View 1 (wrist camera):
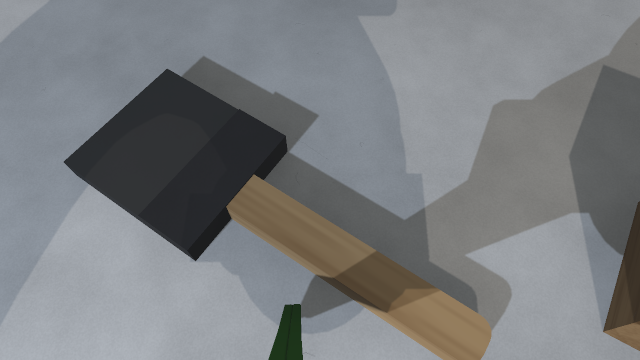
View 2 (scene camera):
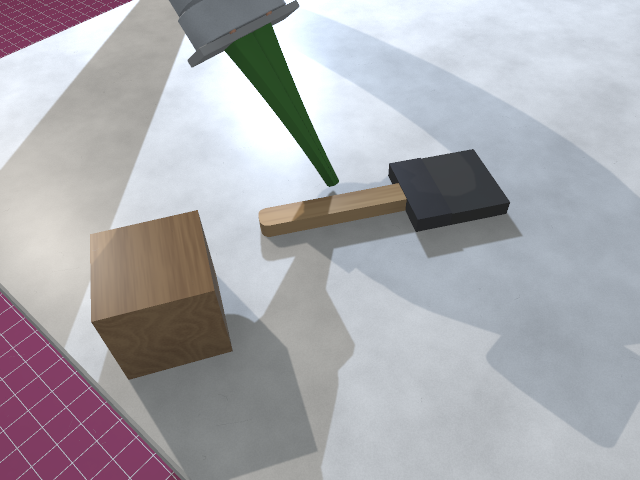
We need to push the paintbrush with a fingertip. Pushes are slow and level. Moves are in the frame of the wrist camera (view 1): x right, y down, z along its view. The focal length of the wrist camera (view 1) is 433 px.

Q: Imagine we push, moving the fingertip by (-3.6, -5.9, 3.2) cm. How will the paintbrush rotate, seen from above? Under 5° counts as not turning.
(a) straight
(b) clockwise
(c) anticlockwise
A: a
